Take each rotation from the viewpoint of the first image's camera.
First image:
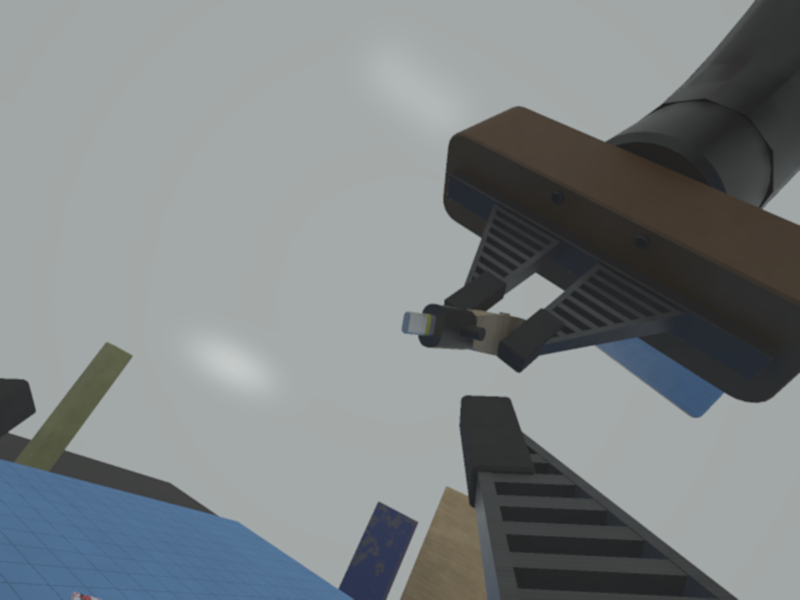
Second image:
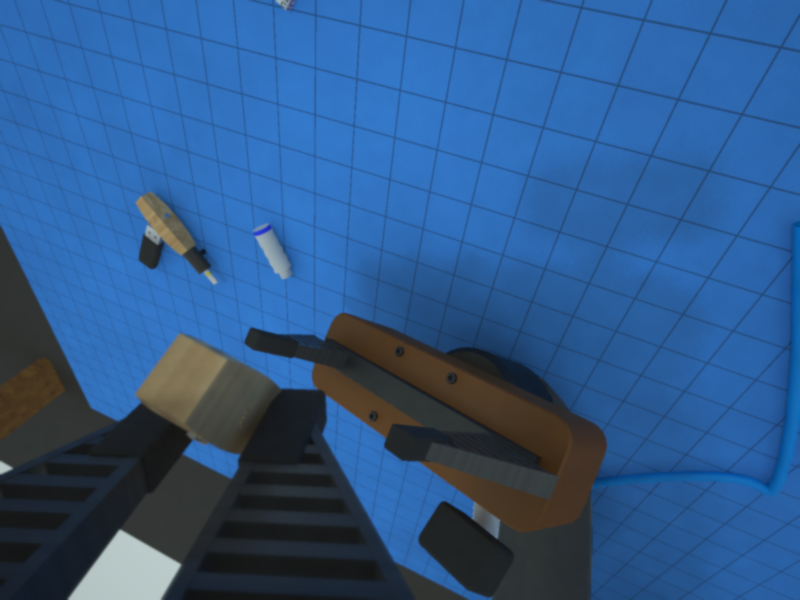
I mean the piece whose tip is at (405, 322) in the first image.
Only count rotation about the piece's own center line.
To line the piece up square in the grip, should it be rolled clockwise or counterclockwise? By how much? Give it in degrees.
Clockwise, 25 degrees
